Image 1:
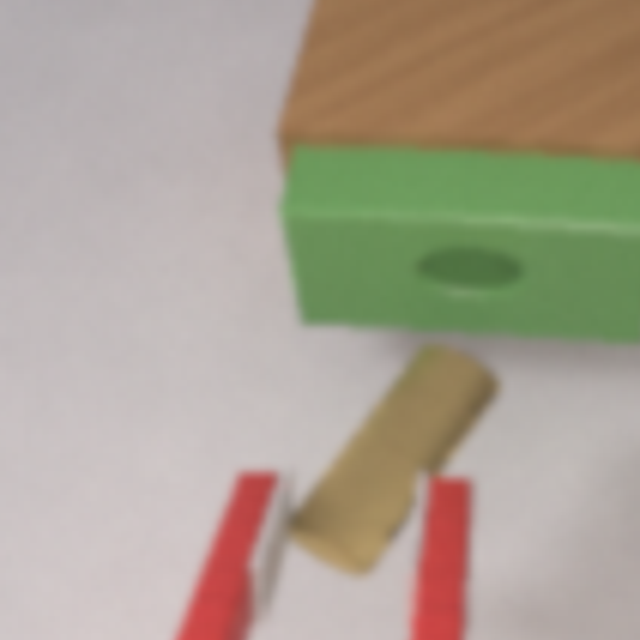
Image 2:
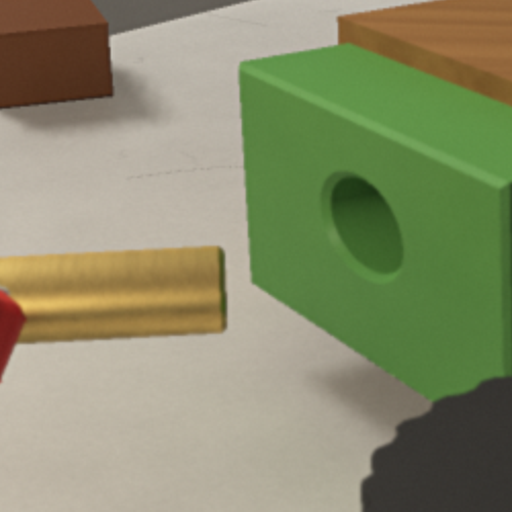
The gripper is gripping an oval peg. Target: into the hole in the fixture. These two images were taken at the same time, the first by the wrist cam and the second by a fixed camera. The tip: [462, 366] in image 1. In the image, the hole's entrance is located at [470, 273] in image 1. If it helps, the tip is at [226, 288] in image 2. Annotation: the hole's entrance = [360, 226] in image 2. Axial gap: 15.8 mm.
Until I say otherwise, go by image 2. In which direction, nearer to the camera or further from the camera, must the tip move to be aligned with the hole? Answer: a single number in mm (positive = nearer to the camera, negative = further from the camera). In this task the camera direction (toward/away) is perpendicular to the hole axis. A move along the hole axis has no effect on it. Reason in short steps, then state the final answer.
Image 2: tip at [226, 288], hole at [360, 226]
Image 1: tip at [462, 366], hole at [470, 273]
Let g be the gap along the axis, d the offset away from image 2's camera, and s the offset downward in image 2
s ≈ 3.3 mm
In image 2 it looks 14.6 mm out along the axis: 0.9 g + 0.45 d = 14.6
In image 1 it looks 0.5 mm across the axis (right is positive): -0.89 d + 0.46 s = 0.5
Solving: g = 15.7 mm, d = 1.1 mm
Answer: +1.1

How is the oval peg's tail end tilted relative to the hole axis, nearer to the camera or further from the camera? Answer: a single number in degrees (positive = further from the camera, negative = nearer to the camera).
+23

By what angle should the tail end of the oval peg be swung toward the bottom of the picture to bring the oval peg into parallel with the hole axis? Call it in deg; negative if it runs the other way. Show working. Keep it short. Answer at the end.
Tip at [226, 288]
20 mm back along its center line: [28, 298]
If it were straight, that would be at [40, 329]
The difference has a component of 32.6 px toward the top of the picture
At about 10.08 px/mm, that's 32.6 / 10.08 = 3.2 mm
Its tail end leans asin(3.2 / 20) = 9° that way, so its tip points toward the bottom of the picture
Answer: +9

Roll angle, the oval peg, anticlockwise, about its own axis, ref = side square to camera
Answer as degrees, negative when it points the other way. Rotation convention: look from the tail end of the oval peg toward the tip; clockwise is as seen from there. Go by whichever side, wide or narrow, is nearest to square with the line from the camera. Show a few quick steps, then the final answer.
Across its tip, its midline runs from [224, 258] to [227, 318]
Square to the camera, that would run from [224, 256] to [227, 320]
So it's rolled about 22° clockwise
Answer: -22

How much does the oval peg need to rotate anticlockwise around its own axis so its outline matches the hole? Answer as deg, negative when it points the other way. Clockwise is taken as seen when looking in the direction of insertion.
+2

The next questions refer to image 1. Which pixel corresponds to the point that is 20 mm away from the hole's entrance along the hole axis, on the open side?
[458, 374]

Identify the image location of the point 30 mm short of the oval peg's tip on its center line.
[353, 513]

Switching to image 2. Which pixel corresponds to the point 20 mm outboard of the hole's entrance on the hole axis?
[185, 264]

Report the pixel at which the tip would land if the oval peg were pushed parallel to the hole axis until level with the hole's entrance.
[362, 258]

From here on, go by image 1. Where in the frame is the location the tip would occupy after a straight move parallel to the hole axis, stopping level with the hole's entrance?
[472, 287]

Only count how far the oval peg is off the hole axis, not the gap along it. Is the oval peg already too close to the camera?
No

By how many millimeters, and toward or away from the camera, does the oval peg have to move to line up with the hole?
3.4 mm toward the camera.
